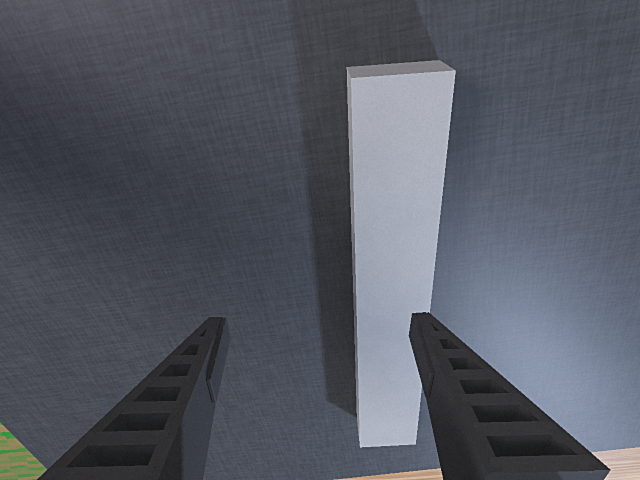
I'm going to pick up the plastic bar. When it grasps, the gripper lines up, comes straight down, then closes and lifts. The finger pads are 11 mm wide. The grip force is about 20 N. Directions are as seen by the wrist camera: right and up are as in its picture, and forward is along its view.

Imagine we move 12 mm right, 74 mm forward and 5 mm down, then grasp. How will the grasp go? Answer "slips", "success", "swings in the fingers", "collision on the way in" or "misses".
collision on the way in
